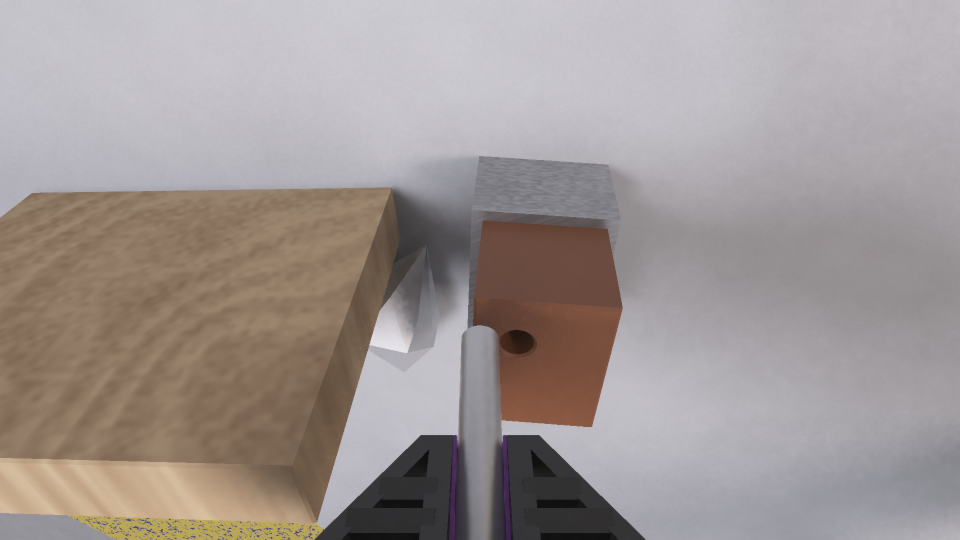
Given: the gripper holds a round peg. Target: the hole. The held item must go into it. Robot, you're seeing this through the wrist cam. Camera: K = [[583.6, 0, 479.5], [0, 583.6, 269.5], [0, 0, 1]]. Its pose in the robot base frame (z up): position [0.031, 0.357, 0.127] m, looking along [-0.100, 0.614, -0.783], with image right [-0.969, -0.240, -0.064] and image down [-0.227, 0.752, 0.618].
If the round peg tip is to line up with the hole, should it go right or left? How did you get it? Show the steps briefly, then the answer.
Tip at (480, 339), hole at (517, 344)
Gap along the axis ≈ 12.0 mm
Pushed straight in, it lands at (483, 298)
Its miss has a component of 35.7 px left
Scale that way ≈ 4.64 px/mm
Offset = 35.7 / 4.64 = 7.7 mm
Final answer: Right
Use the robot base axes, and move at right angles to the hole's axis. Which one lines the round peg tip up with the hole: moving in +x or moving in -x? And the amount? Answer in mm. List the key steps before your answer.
Move right ≈ 7.7 mm, along [-0.97, -0.22, 0.00]
Move away from the camera ≈ 13.0 mm, along [-0.22, 0.97, 0.00]
x: 7.7 × -0.97 + 13.0 × -0.22 = -10.3 mm
Final answer: -x, 10.3 mm
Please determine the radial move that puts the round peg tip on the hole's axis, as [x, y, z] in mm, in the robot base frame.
[-10.4, 10.9, 0.0]
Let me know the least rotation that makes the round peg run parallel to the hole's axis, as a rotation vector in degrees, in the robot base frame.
[-1, 4, 0]
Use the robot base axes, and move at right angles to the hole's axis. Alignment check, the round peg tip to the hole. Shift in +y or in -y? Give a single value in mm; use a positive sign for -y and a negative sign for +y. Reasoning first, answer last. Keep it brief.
Move right ≈ 7.7 mm, along [-0.97, -0.22, 0.00]
Move away from the camera ≈ 13.0 mm, along [-0.22, 0.97, 0.00]
y: 7.7 × -0.22 + 13.0 × 0.97 = 10.9 mm
Final answer: -10.9
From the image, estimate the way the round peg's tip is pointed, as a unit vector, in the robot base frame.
[0.06, 0.01, -1.00]
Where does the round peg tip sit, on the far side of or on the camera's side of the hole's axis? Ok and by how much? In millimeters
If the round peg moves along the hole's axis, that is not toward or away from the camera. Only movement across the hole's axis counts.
Camera's side, 13.0 mm
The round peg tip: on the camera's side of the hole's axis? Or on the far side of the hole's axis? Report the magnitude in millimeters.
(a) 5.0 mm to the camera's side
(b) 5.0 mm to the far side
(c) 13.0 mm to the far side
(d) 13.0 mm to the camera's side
d
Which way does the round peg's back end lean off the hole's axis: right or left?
Right
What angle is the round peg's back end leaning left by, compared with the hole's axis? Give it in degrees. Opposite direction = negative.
-4
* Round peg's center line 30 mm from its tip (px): (480, 479)
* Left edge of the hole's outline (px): (499, 343)
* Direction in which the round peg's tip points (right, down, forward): [0.00, -0.62, 0.78]
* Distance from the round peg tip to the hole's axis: 15.1 mm
